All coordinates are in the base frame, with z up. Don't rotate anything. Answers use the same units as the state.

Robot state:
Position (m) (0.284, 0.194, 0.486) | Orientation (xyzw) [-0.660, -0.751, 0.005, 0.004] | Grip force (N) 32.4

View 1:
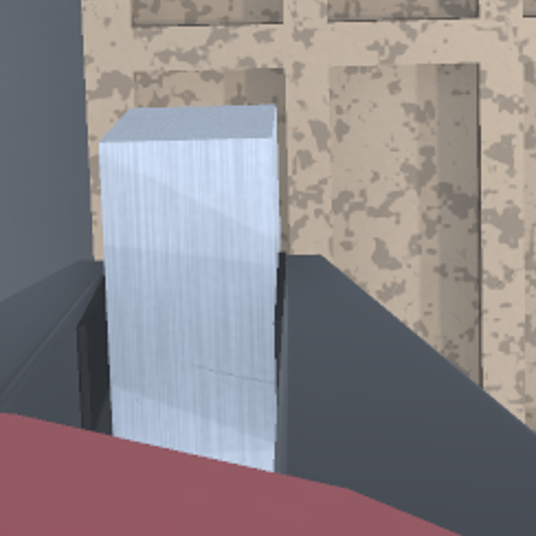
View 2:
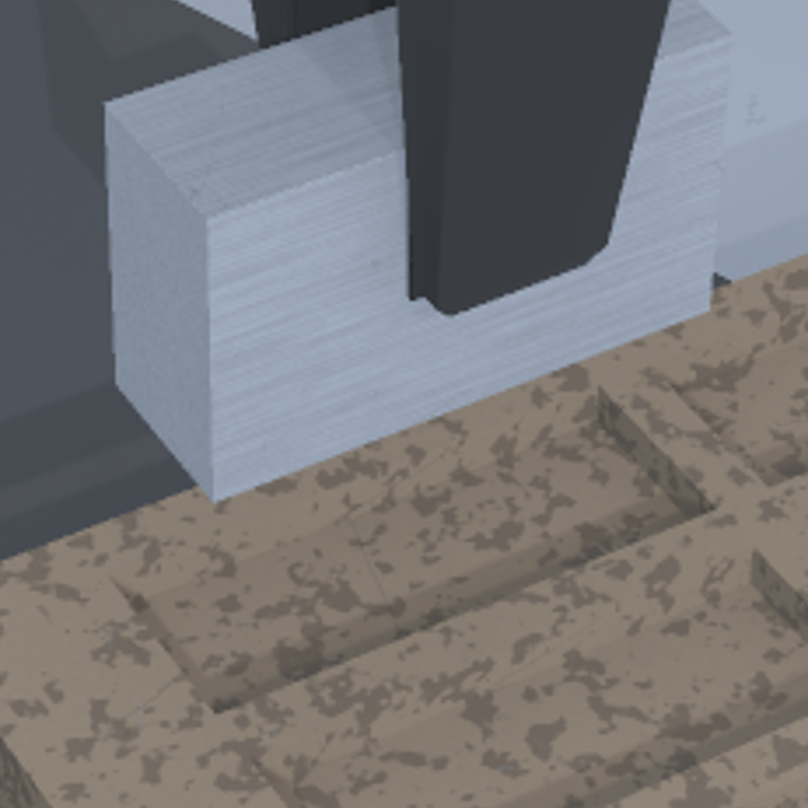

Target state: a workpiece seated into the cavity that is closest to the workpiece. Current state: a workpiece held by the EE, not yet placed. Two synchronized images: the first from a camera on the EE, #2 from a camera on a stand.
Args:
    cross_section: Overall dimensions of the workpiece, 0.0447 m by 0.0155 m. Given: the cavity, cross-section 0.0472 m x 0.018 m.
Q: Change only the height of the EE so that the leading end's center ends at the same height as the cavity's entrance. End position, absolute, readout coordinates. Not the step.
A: (0.284, 0.194, 0.464)
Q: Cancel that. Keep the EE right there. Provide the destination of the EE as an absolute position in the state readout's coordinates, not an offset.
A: (0.284, 0.194, 0.486)
